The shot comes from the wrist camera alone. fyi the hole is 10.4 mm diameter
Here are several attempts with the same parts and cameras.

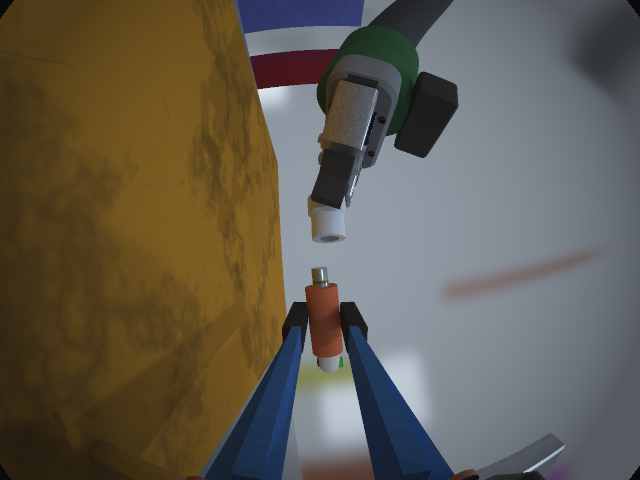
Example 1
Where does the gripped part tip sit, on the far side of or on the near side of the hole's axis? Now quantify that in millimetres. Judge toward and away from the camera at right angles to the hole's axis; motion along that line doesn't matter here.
Far side, 21 mm
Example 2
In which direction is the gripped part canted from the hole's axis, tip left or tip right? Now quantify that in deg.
Left, 2.7°
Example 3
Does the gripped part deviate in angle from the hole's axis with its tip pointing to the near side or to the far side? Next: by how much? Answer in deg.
Near side, 14.8°
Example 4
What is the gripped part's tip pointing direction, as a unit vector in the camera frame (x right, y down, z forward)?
[-0.10, -0.99, 0.00]

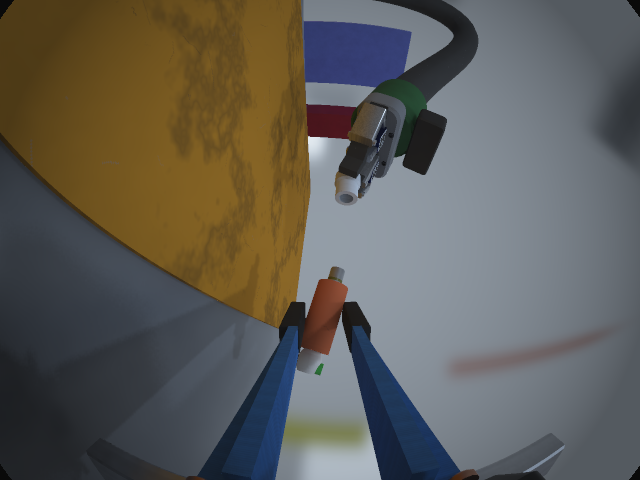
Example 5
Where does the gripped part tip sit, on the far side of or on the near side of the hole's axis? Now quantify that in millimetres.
Far side, 3 mm
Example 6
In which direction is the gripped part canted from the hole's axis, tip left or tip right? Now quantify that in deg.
Right, 10.0°
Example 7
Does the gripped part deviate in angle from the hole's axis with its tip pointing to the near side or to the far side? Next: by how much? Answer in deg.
Near side, 0.6°
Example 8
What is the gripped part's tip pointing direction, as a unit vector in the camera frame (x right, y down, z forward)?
[0.30, -0.84, 0.44]

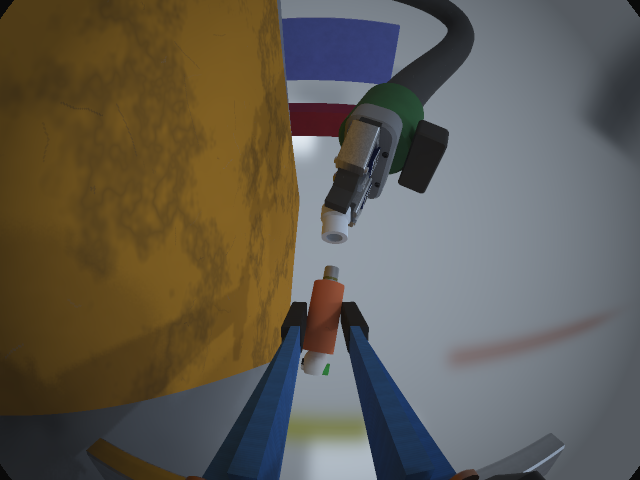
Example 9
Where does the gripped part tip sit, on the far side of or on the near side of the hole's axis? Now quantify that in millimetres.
Far side, 7 mm
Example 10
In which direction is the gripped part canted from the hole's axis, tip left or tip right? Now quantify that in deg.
Right, 5.6°
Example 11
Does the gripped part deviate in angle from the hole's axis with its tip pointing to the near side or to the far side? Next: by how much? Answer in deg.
Near side, 1.9°
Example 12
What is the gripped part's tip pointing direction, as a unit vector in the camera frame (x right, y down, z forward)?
[0.18, -0.89, 0.43]

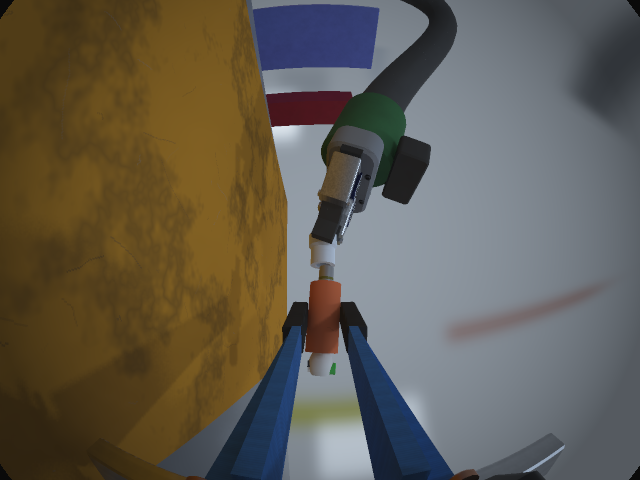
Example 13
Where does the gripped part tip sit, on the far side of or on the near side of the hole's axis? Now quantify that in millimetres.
Near side, 14 mm
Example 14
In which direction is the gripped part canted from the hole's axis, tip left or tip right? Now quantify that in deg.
Right, 3.6°
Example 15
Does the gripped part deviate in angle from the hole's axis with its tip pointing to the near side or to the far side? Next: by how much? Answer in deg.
Far side, 0.6°
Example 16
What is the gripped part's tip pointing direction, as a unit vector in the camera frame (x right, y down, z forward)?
[0.07, -0.91, 0.41]

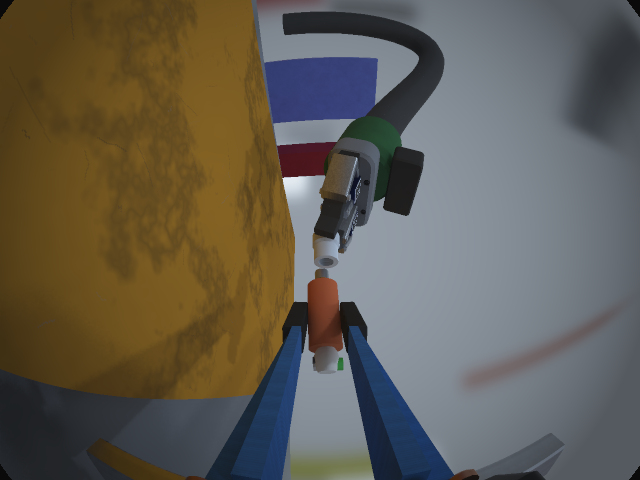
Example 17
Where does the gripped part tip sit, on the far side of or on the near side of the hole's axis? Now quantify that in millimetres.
Near side, 2 mm
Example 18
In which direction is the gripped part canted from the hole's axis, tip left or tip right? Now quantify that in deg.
Left, 2.9°
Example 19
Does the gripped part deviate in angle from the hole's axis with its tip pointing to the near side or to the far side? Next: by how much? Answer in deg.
Far side, 6.3°
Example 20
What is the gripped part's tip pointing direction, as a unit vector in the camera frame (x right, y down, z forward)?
[-0.04, -0.73, 0.68]

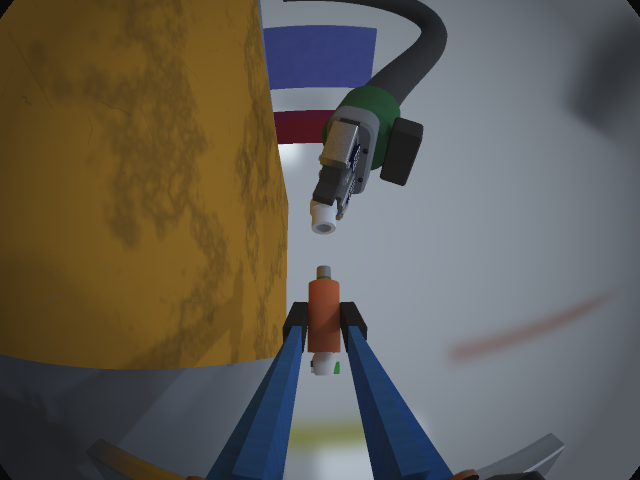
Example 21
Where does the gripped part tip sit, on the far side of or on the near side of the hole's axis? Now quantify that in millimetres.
0 mm
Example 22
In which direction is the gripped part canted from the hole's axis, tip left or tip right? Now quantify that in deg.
0.0°
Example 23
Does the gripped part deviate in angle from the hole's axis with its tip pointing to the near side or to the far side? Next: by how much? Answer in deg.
0.0°
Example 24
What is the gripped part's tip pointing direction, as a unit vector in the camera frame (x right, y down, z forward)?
[0.00, -0.87, 0.49]

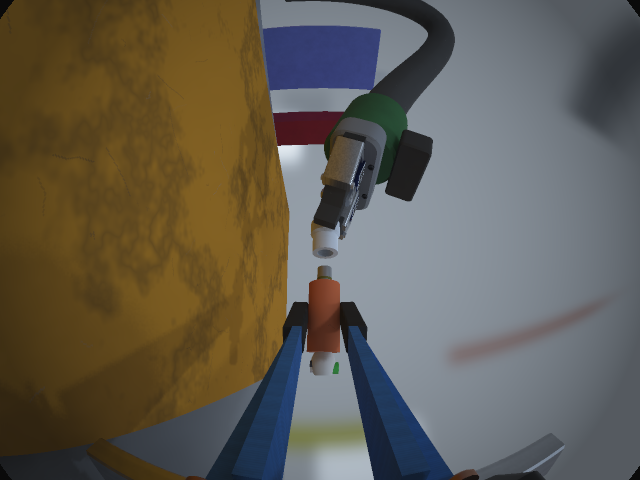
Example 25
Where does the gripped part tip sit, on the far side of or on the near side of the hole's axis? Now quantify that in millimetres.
Far side, 1 mm
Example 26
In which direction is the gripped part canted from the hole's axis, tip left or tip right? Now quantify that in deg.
Right, 0.2°
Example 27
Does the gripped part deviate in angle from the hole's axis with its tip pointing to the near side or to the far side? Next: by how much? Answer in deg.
0.0°
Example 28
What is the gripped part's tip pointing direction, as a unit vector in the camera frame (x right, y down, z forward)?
[0.02, -0.87, 0.49]

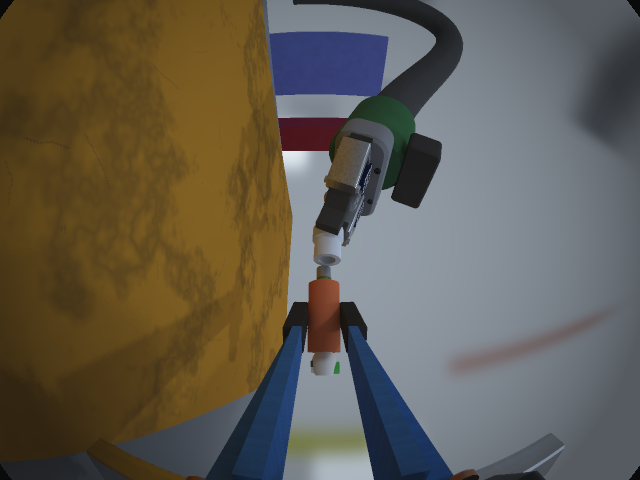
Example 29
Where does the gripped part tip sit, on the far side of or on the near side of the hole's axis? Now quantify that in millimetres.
Far side, 7 mm
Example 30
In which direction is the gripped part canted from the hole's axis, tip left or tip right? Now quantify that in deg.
Left, 2.5°
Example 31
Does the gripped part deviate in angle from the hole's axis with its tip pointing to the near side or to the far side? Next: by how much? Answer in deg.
Near side, 1.6°
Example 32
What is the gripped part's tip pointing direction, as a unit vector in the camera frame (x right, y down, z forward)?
[0.00, -0.87, 0.49]
